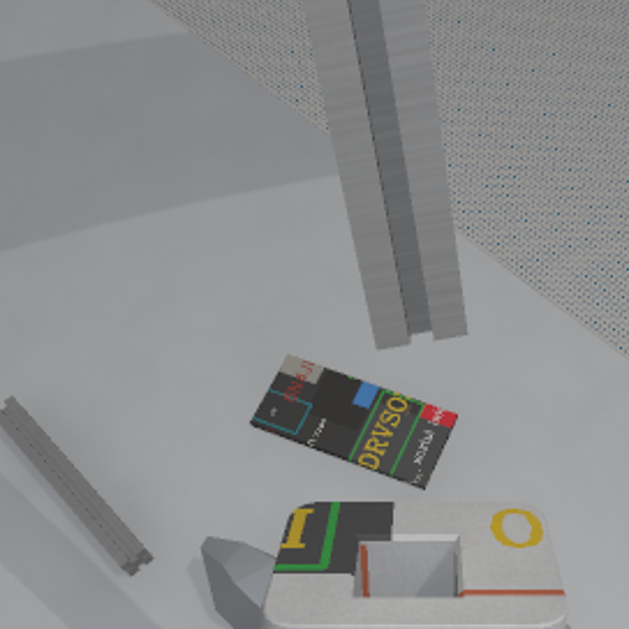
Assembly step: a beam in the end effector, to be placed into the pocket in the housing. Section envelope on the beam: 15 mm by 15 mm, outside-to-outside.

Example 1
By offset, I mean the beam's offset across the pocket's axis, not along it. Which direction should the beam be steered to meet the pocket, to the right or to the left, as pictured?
It should be steered to the left.
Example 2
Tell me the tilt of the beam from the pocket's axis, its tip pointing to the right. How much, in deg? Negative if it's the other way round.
9
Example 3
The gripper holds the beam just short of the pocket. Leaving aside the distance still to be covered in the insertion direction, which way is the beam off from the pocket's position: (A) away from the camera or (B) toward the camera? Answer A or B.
A
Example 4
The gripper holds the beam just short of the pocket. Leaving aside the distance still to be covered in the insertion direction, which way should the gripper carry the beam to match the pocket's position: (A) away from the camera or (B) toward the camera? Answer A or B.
B
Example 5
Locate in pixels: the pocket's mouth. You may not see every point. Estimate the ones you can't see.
(406, 564)
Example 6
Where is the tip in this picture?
(421, 325)
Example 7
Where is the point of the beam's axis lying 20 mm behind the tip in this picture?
(399, 198)
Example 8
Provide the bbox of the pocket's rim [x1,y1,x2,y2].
[351, 536, 458, 594]
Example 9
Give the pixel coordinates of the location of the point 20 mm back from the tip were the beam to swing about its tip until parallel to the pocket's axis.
(420, 195)
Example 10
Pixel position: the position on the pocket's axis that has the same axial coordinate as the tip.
(403, 397)
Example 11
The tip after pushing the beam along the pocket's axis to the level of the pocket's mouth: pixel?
(421, 470)
